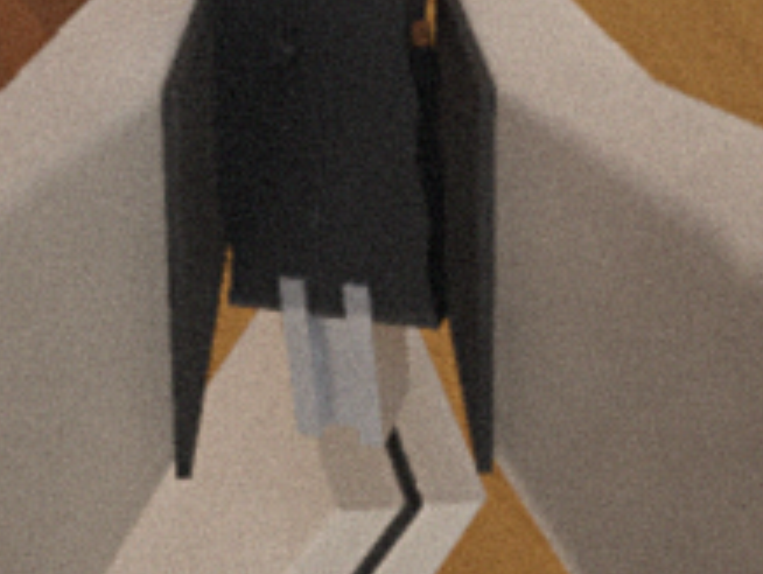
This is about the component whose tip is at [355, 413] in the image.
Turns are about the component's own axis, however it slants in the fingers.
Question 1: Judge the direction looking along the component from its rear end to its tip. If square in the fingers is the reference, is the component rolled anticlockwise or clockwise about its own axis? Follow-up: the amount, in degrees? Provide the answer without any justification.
Clockwise, 21°
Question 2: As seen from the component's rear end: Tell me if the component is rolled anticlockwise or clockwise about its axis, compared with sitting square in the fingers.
Clockwise
